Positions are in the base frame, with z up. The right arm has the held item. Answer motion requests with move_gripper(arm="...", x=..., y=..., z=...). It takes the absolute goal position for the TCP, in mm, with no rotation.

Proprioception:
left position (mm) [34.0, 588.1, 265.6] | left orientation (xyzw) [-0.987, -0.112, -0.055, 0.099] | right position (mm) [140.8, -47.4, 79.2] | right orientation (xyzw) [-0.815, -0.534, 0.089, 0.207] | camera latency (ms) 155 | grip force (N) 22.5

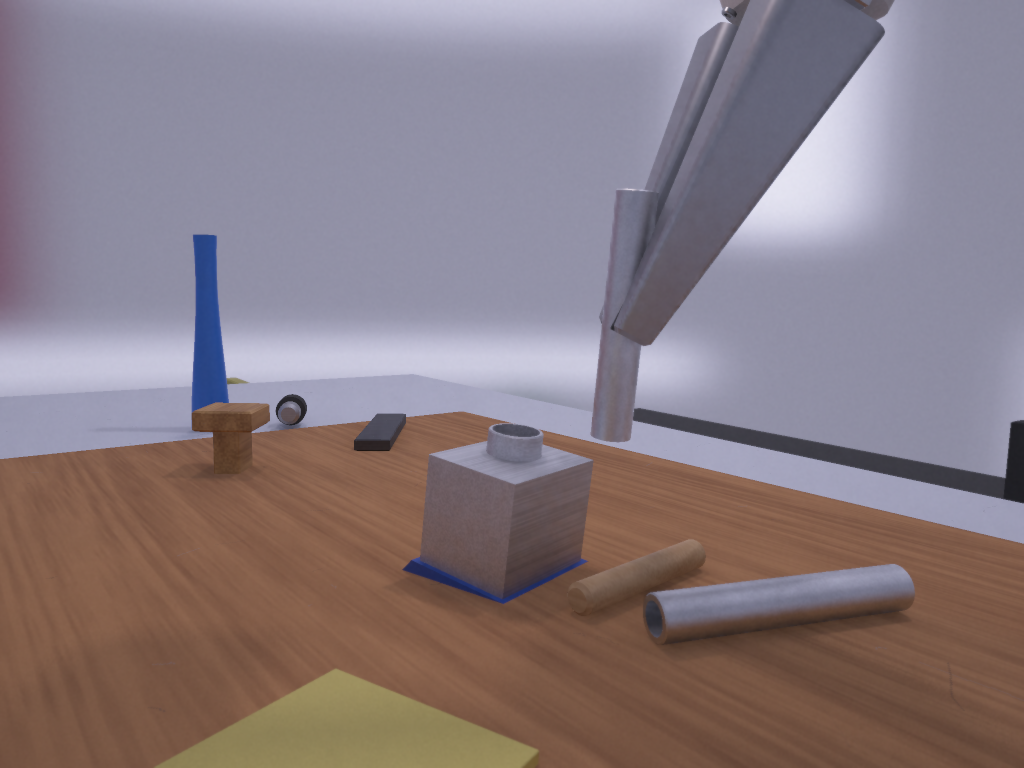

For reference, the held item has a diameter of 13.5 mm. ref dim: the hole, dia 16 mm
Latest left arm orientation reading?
[-0.987, -0.112, -0.055, 0.099]

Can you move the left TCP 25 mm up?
move_gripper(arm="left", x=34.0, y=588.1, z=290.6)
